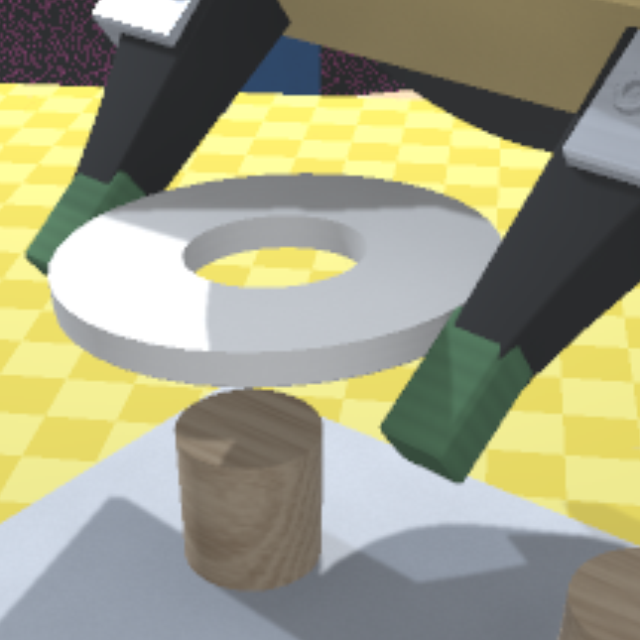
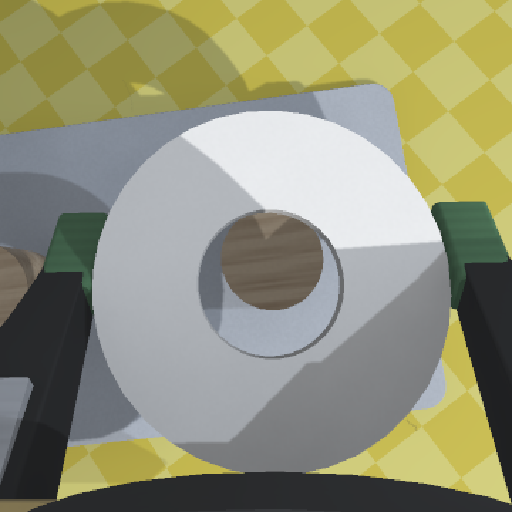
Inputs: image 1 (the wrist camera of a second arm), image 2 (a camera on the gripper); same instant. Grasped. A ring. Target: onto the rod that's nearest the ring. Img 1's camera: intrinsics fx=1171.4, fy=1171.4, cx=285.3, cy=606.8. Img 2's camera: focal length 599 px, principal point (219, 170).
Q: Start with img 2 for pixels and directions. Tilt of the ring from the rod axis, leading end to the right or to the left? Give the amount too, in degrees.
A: 3.4° left

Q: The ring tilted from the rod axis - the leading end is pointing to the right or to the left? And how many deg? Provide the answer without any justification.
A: 3.4° left

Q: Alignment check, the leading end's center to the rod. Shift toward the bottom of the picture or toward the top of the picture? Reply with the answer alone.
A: Up
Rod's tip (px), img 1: (248, 427)
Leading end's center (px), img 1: (276, 282)
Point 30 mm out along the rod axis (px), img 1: (241, 223)
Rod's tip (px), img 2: (271, 258)
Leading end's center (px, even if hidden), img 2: (268, 282)
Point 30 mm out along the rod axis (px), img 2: (272, 248)
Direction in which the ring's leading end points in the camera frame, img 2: [0.02, 0.19, 0.98]
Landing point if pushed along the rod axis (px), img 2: (268, 283)
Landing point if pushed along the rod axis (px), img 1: (278, 414)
